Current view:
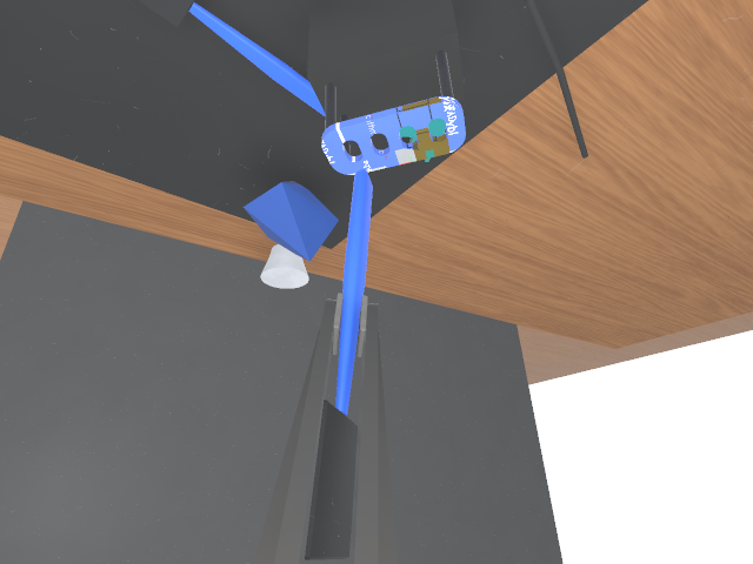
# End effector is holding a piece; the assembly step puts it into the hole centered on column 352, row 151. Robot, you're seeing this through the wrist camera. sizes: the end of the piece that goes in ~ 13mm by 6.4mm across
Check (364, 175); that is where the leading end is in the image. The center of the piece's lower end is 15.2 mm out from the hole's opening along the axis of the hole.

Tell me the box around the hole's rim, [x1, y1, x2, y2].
[342, 140, 362, 161]
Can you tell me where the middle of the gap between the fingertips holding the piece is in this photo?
(351, 308)
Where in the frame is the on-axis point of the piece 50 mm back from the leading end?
(355, 265)
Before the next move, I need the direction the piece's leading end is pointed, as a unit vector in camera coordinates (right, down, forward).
[0.06, -0.86, 0.51]
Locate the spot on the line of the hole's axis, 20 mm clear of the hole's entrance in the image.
(353, 185)
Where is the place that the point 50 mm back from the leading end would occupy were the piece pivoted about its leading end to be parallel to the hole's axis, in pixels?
(368, 272)
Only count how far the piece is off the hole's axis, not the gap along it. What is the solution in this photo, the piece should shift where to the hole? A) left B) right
A
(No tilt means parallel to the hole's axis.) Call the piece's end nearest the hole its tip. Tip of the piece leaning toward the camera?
No
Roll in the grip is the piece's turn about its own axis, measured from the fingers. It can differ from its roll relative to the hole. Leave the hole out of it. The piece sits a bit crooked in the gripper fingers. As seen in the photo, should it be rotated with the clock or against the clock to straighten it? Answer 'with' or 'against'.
with
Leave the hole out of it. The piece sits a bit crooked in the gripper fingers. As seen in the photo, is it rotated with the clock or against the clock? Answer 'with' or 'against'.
against
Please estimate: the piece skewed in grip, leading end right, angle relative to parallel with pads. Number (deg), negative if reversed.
0.0
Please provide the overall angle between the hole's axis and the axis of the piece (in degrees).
8.3°
